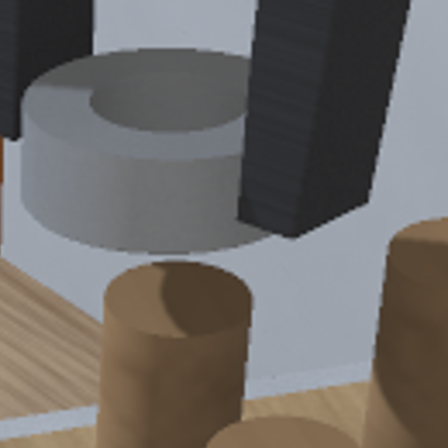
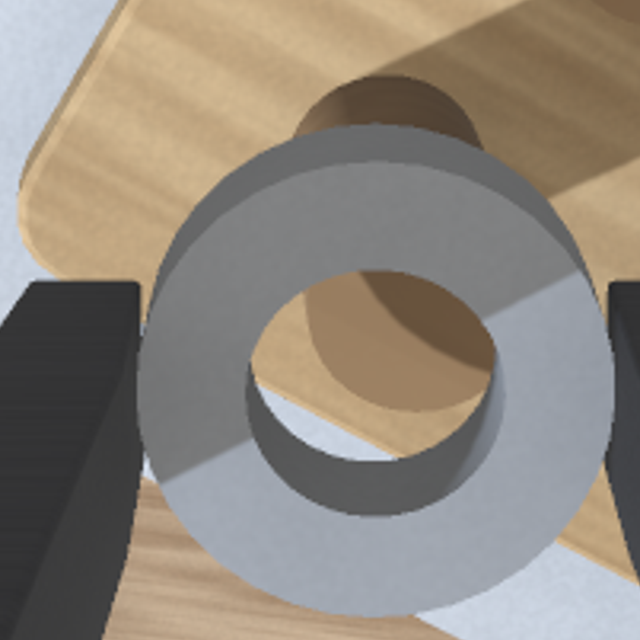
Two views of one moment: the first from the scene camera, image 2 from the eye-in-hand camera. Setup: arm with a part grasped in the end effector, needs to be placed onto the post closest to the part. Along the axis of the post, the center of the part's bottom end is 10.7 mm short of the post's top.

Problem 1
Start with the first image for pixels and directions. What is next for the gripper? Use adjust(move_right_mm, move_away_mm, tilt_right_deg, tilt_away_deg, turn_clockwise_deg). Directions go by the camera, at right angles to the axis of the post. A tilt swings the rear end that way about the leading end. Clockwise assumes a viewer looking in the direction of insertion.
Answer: adjust(2.6, -3.8, 0, -5, 0)
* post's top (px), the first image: (178, 298)
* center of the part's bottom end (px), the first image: (162, 195)
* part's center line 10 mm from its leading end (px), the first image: (168, 109)
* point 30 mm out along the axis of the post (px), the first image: (197, 48)
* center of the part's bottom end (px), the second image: (372, 344)
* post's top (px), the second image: (420, 307)
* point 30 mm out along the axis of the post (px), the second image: (463, 474)
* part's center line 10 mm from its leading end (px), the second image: (375, 391)
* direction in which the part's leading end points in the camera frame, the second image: [0.01, -0.29, 0.96]
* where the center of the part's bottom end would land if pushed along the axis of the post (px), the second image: (361, 291)
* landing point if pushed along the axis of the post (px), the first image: (156, 280)
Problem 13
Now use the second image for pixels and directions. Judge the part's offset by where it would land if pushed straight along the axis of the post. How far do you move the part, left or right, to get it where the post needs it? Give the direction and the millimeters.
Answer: 4.0 mm right
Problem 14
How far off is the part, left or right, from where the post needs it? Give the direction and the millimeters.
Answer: 4.0 mm left
